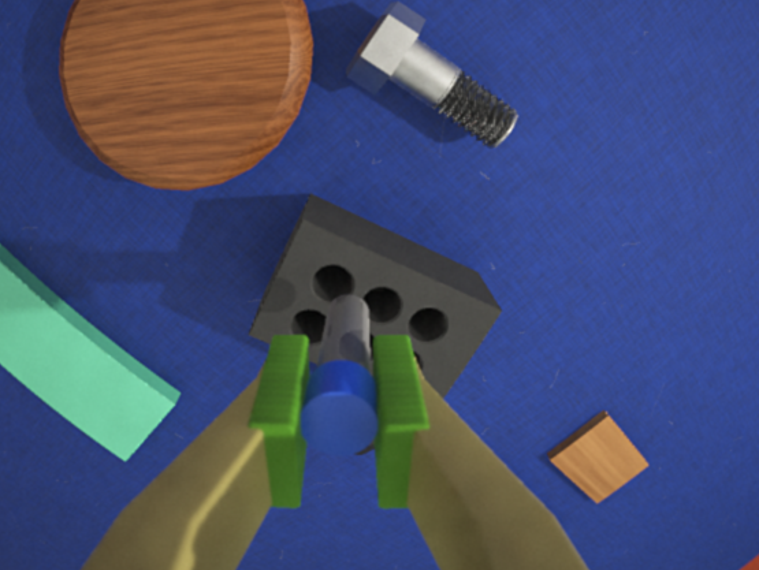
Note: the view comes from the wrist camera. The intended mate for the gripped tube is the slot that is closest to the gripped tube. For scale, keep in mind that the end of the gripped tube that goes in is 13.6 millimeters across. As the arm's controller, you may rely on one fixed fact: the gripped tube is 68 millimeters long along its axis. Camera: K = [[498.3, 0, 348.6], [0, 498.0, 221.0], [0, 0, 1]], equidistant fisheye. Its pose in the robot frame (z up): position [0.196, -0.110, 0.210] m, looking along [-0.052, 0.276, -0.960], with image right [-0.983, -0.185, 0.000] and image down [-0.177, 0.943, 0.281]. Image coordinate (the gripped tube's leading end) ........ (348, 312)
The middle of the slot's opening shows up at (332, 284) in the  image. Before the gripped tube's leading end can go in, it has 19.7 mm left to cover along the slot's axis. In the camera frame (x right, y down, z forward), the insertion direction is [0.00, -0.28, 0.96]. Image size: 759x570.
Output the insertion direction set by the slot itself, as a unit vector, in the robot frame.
[0.00, 0.00, -1.00]

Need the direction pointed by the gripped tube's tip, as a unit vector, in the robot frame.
[-0.05, 0.10, -0.99]

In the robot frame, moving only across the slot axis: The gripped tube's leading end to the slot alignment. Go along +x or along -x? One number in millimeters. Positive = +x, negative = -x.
6

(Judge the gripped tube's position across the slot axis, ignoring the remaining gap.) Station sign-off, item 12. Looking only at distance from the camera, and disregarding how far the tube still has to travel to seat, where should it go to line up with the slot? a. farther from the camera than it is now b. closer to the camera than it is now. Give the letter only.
b

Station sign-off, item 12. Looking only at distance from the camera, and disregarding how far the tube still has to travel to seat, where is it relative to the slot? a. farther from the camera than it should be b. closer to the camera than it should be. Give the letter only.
a

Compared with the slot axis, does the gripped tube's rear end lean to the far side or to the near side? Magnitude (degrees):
6 degrees to the near side

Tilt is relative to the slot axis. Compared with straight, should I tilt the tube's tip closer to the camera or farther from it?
Closer to the camera.

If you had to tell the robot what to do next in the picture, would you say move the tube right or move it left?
I'd say move it left.

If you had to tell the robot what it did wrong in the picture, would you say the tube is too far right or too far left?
I'd say it's too far right.

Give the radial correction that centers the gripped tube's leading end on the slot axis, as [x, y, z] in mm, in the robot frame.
[6.1, -0.6, 0.0]

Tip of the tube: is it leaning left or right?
Right.

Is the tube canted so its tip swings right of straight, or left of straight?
Right
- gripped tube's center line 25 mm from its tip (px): (345, 342)
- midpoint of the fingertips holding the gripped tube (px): (341, 374)
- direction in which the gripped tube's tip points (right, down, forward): [0.03, -0.17, 0.98]
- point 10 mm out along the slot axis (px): (331, 295)
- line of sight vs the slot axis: 24 degrees
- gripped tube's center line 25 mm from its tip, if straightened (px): (348, 351)
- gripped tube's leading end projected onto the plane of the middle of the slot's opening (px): (348, 288)
